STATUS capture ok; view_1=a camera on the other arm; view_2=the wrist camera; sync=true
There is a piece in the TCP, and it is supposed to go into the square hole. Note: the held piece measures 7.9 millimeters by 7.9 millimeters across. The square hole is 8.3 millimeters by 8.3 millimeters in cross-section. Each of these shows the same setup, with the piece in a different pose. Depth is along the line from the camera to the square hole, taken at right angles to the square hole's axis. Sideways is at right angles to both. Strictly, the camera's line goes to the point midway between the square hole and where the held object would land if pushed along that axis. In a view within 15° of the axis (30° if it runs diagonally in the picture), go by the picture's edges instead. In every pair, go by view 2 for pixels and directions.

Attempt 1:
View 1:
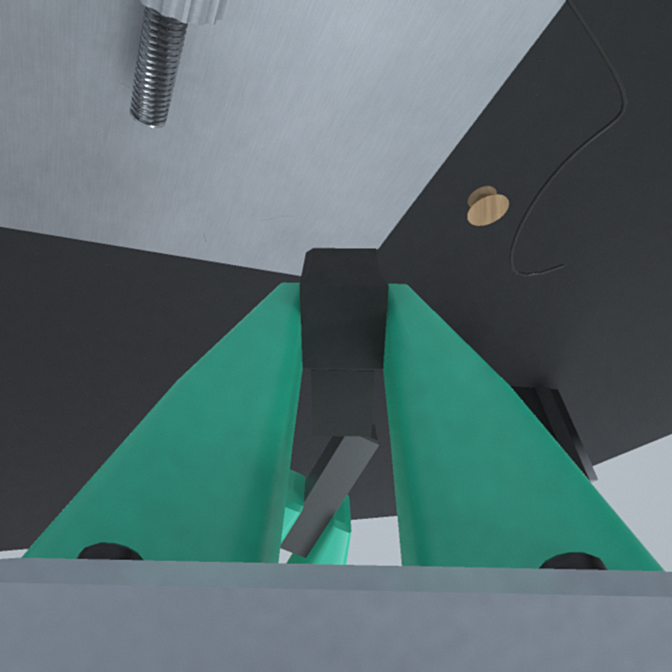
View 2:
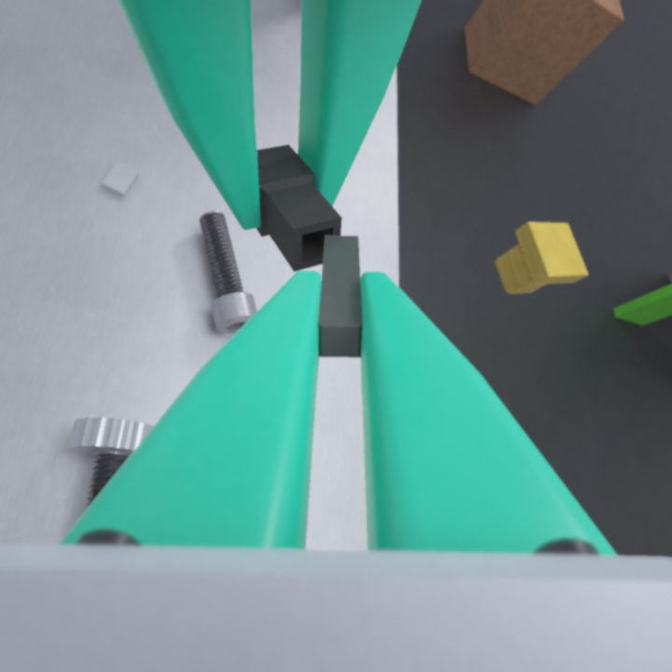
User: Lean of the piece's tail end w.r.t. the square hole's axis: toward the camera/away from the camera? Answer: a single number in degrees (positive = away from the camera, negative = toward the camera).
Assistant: -25
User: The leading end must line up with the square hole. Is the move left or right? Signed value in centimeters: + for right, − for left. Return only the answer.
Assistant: -0.4
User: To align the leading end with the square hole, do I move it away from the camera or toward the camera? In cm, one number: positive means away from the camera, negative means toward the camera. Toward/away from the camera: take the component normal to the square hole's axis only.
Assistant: -0.3
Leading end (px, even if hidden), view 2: (341,249)

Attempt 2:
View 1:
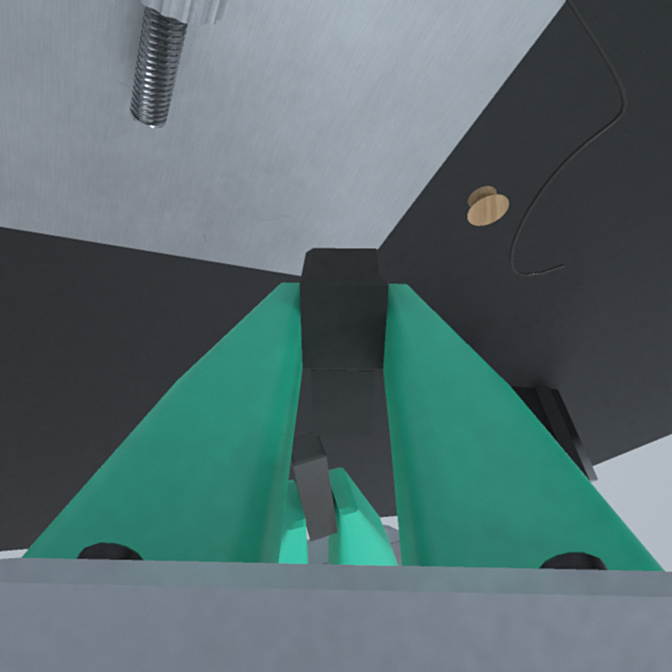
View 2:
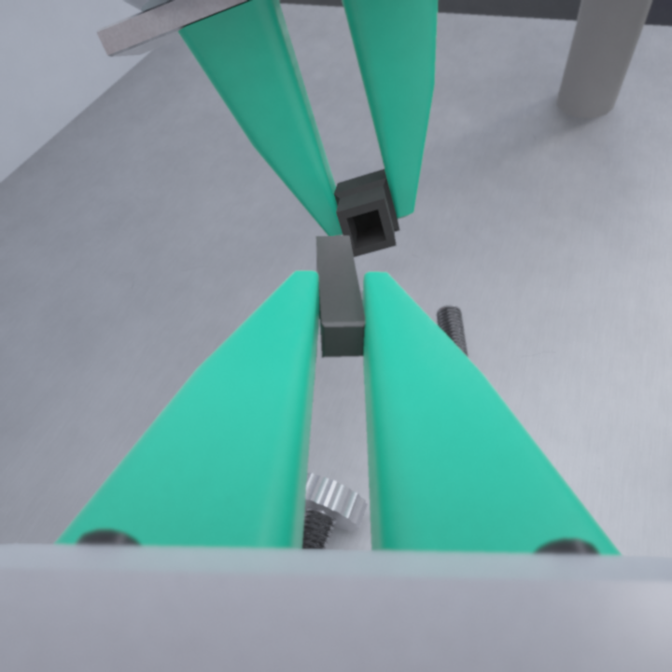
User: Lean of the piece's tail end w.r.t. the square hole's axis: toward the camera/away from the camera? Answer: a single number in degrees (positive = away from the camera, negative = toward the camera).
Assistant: 8
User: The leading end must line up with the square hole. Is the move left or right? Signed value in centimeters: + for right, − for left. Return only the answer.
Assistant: 0.8
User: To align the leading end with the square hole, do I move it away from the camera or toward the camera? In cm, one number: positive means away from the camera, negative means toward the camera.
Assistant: -0.4
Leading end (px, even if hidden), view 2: (332,250)

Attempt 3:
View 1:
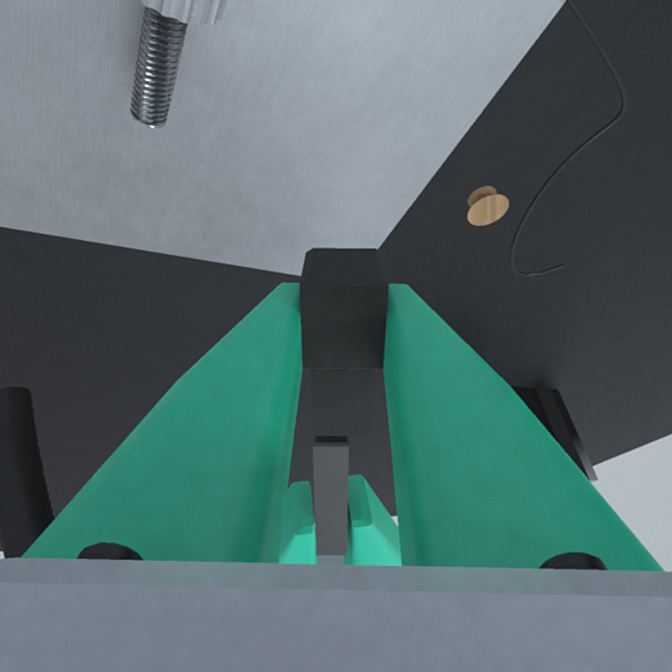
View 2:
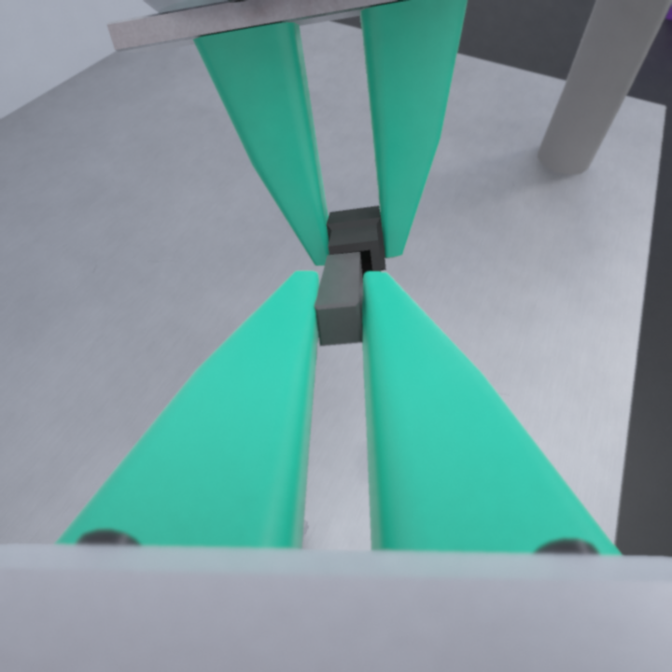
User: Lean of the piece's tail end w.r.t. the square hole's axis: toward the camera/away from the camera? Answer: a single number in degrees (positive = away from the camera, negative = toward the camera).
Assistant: -2
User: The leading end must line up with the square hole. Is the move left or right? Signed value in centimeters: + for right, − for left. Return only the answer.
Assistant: 0.3
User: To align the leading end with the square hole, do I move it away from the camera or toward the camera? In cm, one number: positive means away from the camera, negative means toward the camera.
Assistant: 0.1
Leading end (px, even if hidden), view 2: (345,268)

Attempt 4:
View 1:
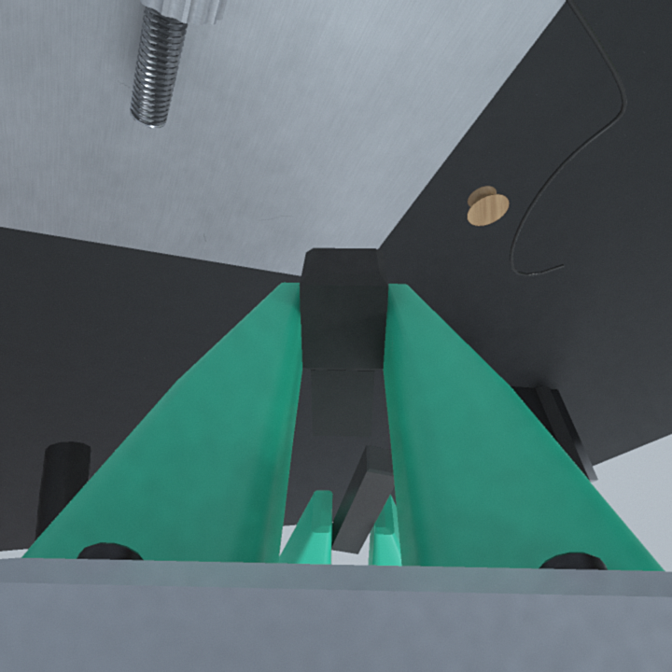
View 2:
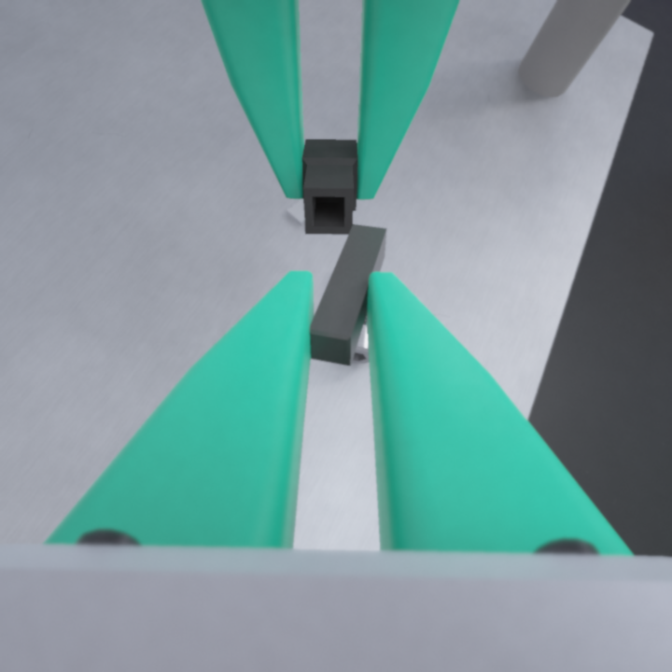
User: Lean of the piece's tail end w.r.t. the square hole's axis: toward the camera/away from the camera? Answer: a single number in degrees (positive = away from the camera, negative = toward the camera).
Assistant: 6
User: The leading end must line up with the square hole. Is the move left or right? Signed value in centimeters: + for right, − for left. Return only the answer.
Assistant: -1.0
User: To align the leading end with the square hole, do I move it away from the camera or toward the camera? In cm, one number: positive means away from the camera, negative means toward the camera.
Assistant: -0.1
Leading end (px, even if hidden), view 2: (369,239)

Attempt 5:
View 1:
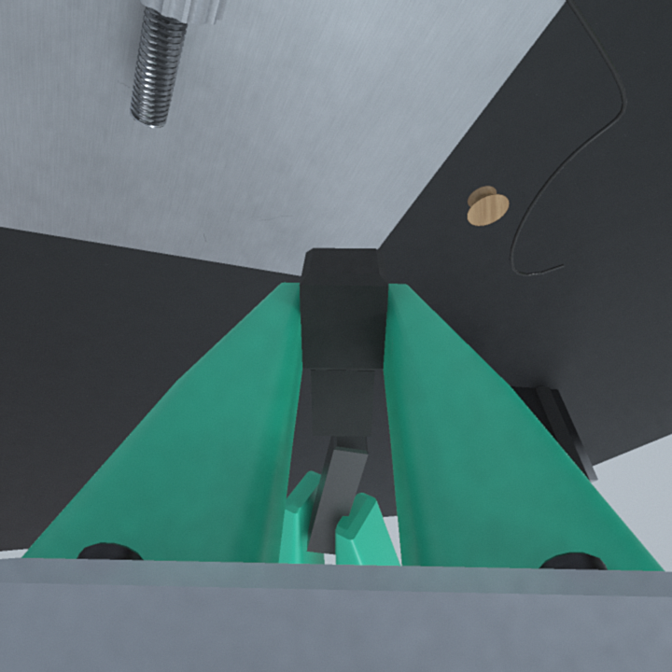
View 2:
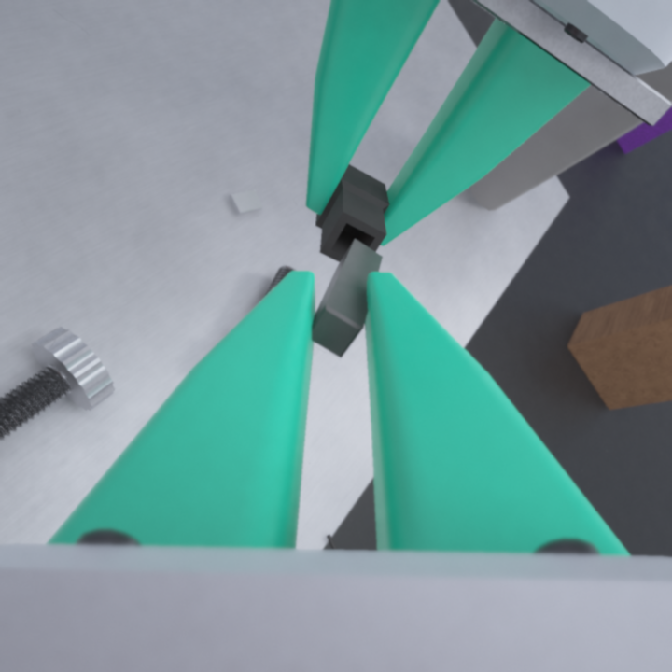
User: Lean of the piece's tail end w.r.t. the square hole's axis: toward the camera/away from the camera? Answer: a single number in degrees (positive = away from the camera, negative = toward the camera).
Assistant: -7
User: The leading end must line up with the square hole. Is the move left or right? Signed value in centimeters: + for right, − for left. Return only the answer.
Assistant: -0.2
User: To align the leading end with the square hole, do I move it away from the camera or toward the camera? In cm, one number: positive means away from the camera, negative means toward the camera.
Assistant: -0.1
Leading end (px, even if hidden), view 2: (360,259)
